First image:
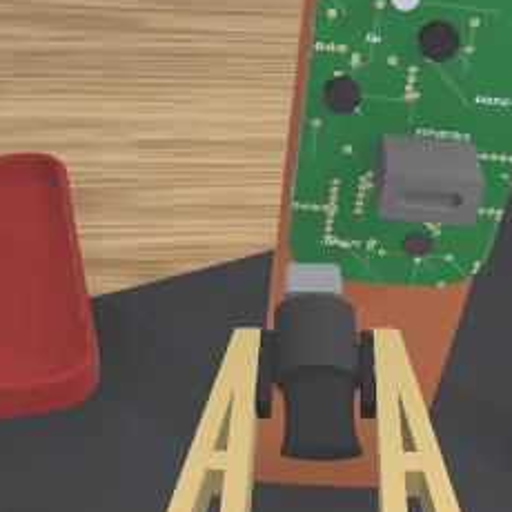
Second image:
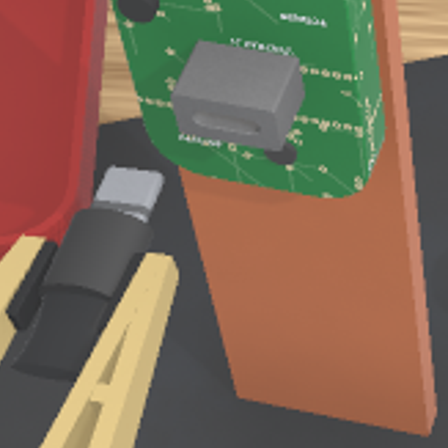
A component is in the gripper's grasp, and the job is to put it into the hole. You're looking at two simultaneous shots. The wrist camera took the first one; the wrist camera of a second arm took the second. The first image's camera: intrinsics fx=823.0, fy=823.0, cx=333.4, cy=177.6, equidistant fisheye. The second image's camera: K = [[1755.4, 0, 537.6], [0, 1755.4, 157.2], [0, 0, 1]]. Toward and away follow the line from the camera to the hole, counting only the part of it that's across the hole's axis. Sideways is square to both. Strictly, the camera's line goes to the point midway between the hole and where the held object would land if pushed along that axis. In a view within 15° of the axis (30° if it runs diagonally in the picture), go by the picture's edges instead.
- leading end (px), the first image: [312, 268]
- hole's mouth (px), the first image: [431, 200]
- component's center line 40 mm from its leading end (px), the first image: [321, 442]
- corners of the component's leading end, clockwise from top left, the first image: [286, 263], [339, 264], [338, 273], [285, 272]
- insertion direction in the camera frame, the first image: [-0.02, -0.59, 0.81]
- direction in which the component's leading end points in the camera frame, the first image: [-0.05, -0.61, 0.79]
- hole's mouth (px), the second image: [226, 123]
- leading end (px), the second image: [136, 173]
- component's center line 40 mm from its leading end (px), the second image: [53, 361]
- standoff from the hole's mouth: 0.3 mm
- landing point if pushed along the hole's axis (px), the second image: [137, 172]
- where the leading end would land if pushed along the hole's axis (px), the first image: [312, 267]
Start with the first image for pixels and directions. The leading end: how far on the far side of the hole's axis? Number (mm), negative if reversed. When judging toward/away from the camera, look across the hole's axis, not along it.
13.6
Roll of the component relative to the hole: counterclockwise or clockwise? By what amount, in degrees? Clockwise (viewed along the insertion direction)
counterclockwise, 2.9°
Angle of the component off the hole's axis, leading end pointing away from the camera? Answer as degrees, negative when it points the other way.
-1.5
